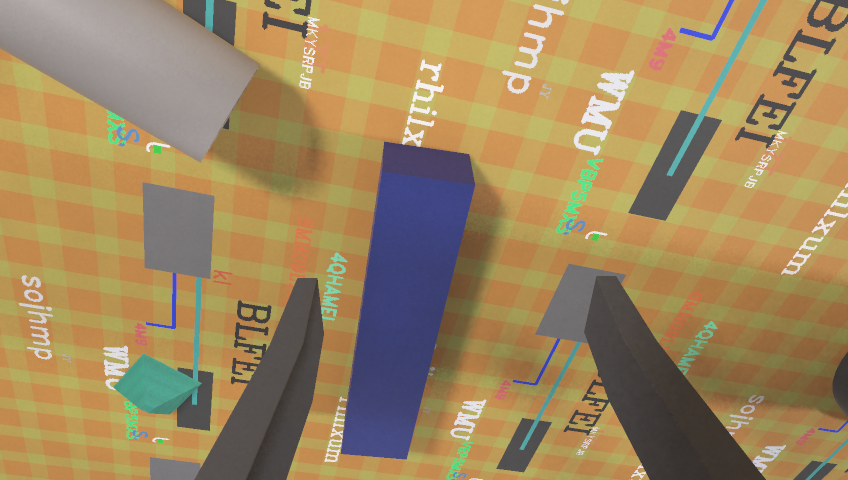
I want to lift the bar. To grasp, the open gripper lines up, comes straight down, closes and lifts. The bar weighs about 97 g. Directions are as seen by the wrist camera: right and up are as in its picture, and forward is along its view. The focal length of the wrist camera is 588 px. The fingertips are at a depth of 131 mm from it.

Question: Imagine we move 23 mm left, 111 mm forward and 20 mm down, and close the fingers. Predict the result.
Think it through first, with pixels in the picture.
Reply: Open fingertips: (311, 325) and (457, 324)
Their height above the table: 14 mm
Way in: clear.
The fingers overlap it by 9 mm from their tips.
Width at the pads: 33 mm
Once gripped, the pads press on it about 5° from head-on.
Weight: about 97 g
Center of mass: (397, 322), 1 mm horizontally from the middle of where it's gripped
The pads can hold that.
Answer: It's held firmly, and lifts cleanly.
